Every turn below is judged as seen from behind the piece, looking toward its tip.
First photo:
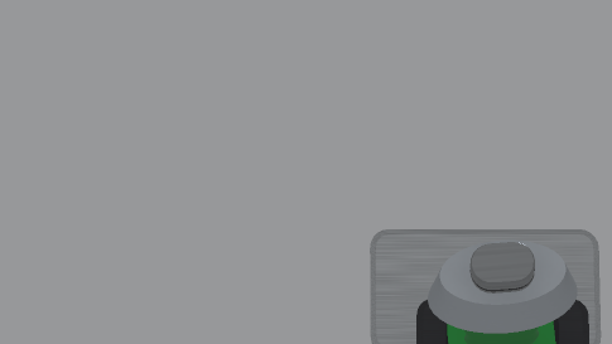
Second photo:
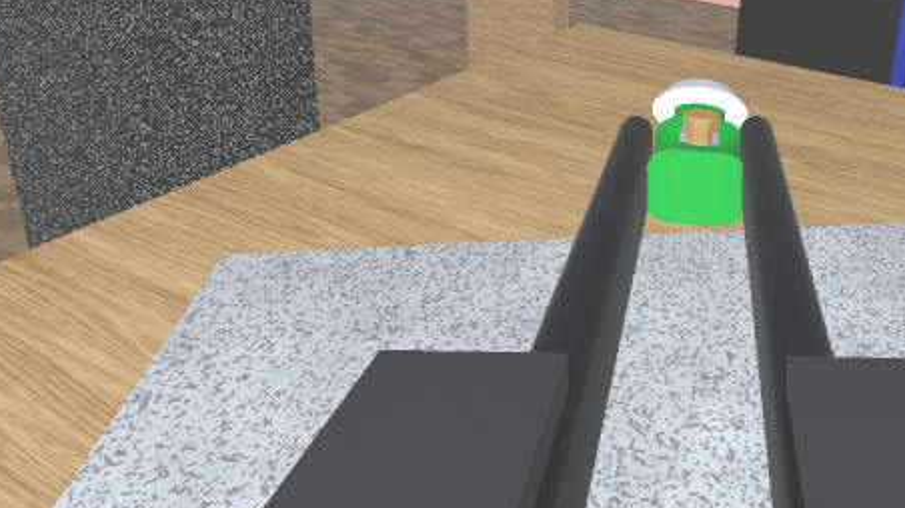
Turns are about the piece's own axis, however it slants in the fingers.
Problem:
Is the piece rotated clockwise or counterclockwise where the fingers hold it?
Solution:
Clockwise

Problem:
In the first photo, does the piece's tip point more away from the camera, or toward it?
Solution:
Toward

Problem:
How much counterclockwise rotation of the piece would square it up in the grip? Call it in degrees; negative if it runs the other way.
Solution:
5
